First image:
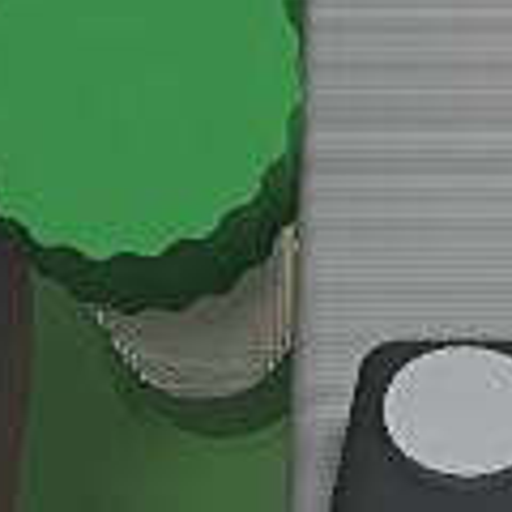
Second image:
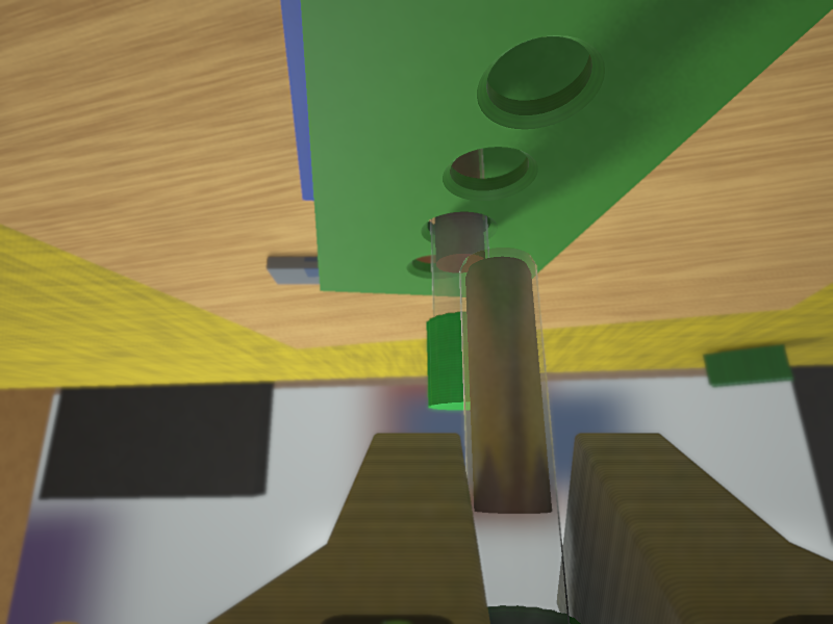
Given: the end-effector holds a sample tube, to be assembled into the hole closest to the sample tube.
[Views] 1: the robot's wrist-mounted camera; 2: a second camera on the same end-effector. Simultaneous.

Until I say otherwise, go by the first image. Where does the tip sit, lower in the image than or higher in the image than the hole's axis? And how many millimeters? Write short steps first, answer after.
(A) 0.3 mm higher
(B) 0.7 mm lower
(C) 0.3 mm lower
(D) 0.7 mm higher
Tip at (205, 299), hole at (223, 329)
Gap along the axis ≈ 12.0 mm
Pushed straight in, it lands at (223, 344)
Its miss has a component of 15.3 px down in the image
Scale that way ≈ 21.4 px/mm
Offset = 15.3 / 21.4 = 0.7 mm
Answer: B

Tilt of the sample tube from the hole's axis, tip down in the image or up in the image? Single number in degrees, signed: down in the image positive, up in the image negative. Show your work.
Tip at (205, 299)
30 mm back along its center line: (161, 179)
If it were straight, that would be at (148, 147)
The difference has a component of 31.8 px down in the image
At about 28.1 px/mm, that's 31.8 / 28.1 = 1.1 mm
Its rear end leans asin(1.1 / 30) = 2° that way, so its tip points up in the image
Answer: -2

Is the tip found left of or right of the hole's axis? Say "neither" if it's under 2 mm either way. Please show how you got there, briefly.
Tip at (205, 299), hole at (223, 329)
Gap along the axis ≈ 12.0 mm
Pushed straight in, it lands at (223, 344)
Its miss has a component of 0.5 px left
Scale that way ≈ 20.62 px/mm
Offset = 0.5 / 20.62 = 0.0 mm
Answer: neither

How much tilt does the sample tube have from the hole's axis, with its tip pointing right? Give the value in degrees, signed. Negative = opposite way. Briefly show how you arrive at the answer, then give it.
Tip at (205, 299)
30 mm back along its center line: (161, 179)
If it were straight, that would be at (148, 147)
The difference has a component of 13.5 px right
At about 27.76 px/mm, that's 13.5 / 27.76 = 0.5 mm
Its rear end leans asin(0.5 / 30) = 1° that way, so its tip points left
Answer: -1
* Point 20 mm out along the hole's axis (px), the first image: (194, 247)
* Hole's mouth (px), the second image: (489, 176)
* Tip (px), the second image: (497, 263)
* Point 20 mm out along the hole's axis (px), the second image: (500, 331)
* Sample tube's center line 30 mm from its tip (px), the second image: (515, 550)
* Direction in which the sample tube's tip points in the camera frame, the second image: [0.00, -0.94, 0.33]
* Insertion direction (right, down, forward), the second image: [-0.02, -0.96, 0.30]
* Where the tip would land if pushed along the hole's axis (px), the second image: (490, 173)

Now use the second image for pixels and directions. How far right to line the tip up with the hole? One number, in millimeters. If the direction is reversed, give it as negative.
-0.2
